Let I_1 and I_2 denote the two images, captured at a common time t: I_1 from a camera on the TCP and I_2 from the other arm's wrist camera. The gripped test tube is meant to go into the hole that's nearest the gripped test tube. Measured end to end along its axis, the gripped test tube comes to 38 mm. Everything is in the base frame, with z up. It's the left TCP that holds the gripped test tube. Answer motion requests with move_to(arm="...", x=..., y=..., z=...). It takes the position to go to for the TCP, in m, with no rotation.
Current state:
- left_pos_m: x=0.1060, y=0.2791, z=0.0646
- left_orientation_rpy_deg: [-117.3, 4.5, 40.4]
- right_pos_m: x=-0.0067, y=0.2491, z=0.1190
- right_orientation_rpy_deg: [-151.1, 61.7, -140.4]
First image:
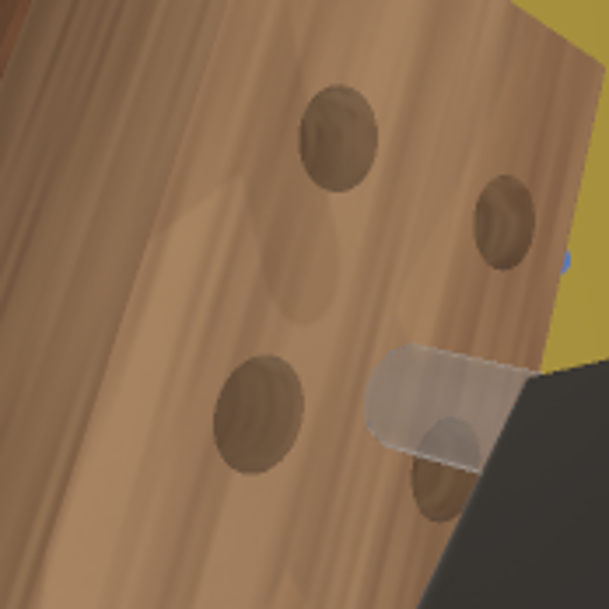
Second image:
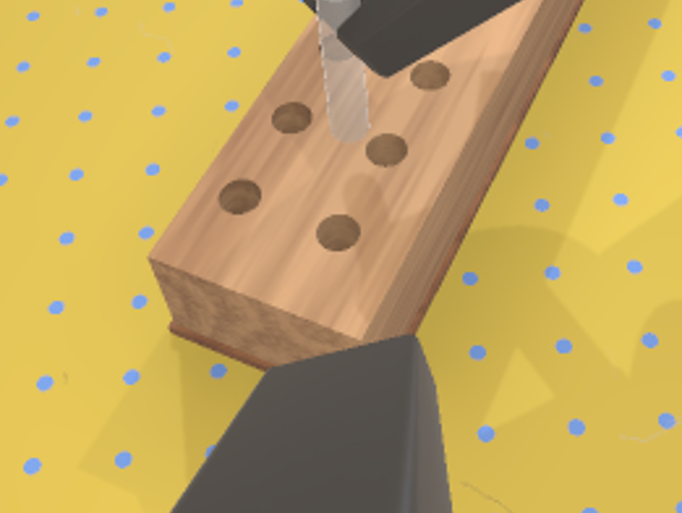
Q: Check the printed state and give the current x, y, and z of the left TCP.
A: x=0.1060, y=0.2791, z=0.0646
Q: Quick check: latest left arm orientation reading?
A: [-117.3, 4.5, 40.4]
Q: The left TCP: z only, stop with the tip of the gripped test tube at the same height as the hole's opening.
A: move_to(arm="left", x=0.1060, y=0.2791, z=0.0567)
